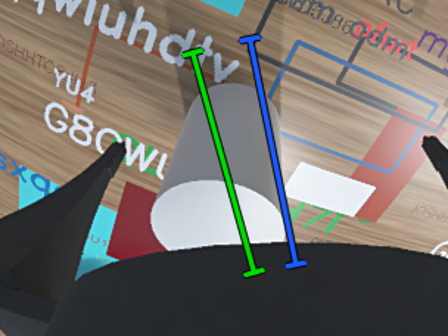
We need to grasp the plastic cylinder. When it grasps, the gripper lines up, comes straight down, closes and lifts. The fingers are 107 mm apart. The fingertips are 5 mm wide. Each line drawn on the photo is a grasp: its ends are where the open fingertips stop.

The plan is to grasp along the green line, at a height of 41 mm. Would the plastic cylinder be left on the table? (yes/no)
no
